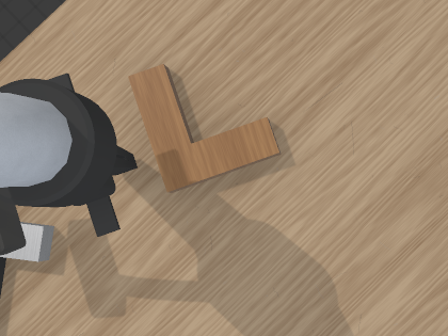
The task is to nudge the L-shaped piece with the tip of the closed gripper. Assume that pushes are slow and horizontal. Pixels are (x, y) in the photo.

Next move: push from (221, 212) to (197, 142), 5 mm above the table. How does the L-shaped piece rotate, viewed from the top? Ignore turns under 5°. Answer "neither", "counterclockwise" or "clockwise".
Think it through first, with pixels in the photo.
In the photo, it goes mostly up.
The center of mass is at (194, 136).
The push's line passes through the center of mass.
Pushing up, through the center of mass, slides it with almost no turn.
Answer: neither
